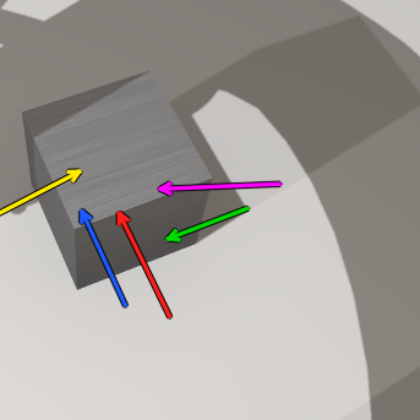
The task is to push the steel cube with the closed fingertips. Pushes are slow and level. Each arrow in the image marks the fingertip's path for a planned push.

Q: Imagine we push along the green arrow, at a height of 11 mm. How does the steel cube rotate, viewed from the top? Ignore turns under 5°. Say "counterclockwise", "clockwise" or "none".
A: clockwise
